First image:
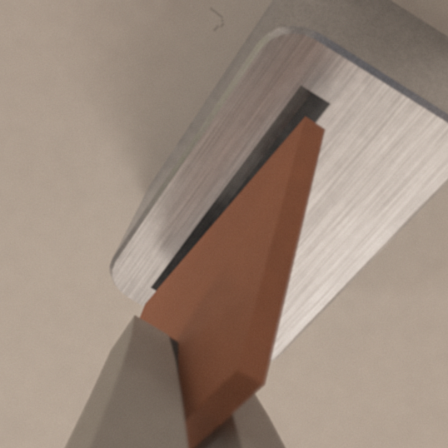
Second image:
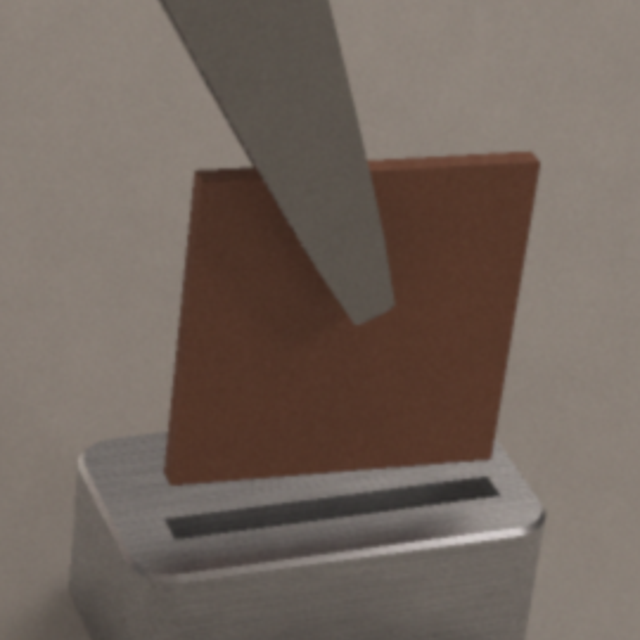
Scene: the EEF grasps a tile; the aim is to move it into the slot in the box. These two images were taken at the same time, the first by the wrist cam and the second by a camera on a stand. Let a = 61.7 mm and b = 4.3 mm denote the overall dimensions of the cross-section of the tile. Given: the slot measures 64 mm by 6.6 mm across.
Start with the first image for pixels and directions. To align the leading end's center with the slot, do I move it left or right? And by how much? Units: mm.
Left, 0.4 mm
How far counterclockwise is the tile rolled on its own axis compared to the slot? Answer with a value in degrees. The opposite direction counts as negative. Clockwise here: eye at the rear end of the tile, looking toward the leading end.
-2
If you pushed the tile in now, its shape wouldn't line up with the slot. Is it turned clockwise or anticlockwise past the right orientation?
It's turned clockwise past it.
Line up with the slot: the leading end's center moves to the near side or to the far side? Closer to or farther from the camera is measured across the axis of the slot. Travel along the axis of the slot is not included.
Far side
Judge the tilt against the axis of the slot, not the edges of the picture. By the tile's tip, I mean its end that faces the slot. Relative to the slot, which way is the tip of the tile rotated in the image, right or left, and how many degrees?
Left, 2 degrees
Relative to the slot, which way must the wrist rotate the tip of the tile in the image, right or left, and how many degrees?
Right, 2 degrees
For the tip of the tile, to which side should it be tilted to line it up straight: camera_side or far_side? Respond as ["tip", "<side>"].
["tip", "far_side"]
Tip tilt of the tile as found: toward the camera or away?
As found, the tip is tilted 2° toward the camera.
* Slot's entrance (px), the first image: [231, 205]
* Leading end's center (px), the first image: [225, 225]
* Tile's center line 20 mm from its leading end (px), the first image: [203, 292]
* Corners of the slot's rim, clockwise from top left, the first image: [300, 85], [330, 103], [175, 302], [150, 287]
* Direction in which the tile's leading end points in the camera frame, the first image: [0.26, -0.63, 0.73]
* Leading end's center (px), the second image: [328, 467]
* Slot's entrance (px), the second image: [334, 507]
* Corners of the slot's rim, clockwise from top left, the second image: [163, 518], [487, 475], [501, 496], [174, 539]
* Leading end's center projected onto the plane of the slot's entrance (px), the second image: [323, 508]
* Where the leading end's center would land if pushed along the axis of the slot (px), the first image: [236, 198]
